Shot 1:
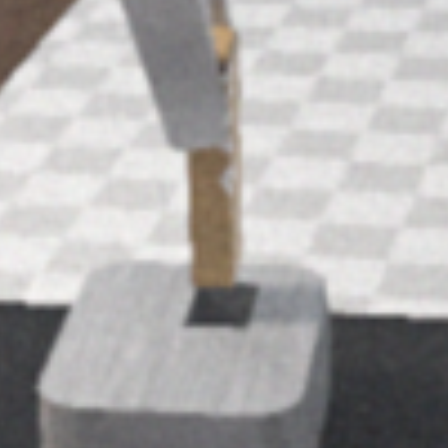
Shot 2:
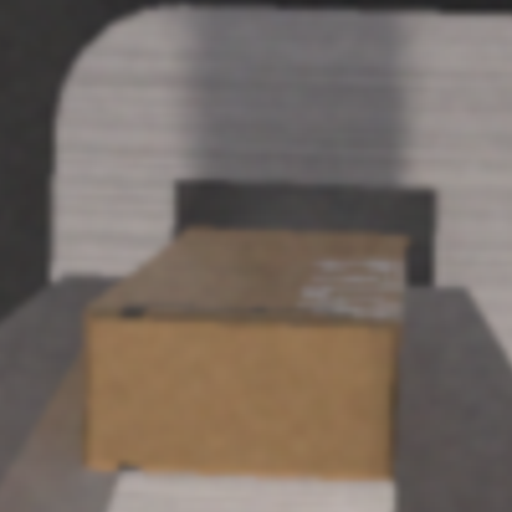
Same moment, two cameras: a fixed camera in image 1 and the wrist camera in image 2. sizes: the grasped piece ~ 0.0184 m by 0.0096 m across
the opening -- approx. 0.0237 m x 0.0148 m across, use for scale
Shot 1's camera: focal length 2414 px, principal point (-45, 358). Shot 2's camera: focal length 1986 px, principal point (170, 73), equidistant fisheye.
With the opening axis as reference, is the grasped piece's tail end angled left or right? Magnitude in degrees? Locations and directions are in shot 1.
0.0 degrees

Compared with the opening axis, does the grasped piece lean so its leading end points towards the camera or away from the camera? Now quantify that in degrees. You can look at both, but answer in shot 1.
0.0 degrees
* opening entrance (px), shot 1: (222, 304)
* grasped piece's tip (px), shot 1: (217, 270)
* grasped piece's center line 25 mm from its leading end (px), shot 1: (214, 168)
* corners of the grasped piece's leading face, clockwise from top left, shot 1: (203, 253), (240, 254), (231, 286), (193, 285)
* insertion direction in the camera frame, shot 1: [0.07, 0.89, 0.45]
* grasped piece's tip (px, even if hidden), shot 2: (296, 287)
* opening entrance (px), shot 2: (302, 266)
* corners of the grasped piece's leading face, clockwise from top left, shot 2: (195, 234), (399, 240), (396, 340), (193, 333)
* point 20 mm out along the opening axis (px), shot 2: (288, 292)
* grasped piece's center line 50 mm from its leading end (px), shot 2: (246, 384)
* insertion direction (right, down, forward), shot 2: [0.12, -0.01, 0.99]
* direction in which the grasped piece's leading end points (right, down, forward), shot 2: [0.12, -0.01, 0.99]
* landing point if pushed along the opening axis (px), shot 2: (301, 276)
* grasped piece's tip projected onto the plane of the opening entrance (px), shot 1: (218, 304)

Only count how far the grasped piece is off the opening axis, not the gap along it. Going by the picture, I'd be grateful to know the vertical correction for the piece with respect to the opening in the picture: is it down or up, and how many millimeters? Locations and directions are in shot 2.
Up, 0.9 mm

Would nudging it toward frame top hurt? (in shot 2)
No
